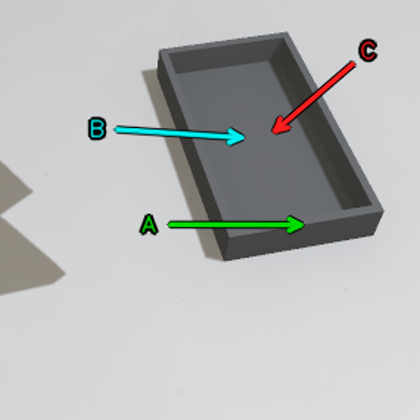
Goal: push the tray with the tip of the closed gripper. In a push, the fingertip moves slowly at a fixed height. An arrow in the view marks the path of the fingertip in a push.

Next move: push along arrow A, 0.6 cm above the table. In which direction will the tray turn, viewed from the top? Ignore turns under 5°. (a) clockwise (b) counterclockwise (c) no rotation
b
